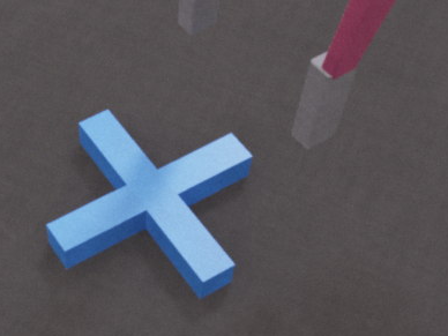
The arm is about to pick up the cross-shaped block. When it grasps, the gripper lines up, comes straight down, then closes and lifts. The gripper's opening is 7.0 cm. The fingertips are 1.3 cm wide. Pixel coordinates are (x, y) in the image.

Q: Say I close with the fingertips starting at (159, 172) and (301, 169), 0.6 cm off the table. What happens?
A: A finger hits the cross-shaped block on the way in.
